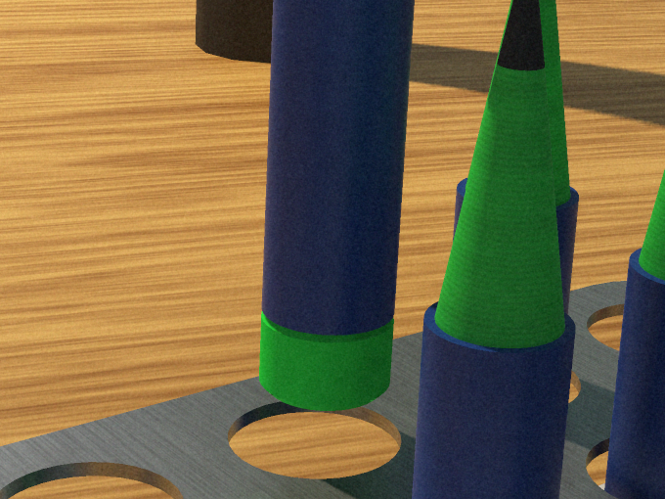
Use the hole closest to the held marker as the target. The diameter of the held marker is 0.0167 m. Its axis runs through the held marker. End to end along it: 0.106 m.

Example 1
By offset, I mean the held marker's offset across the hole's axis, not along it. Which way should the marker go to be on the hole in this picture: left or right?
left
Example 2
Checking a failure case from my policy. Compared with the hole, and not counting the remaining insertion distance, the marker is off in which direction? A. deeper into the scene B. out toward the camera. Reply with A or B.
A
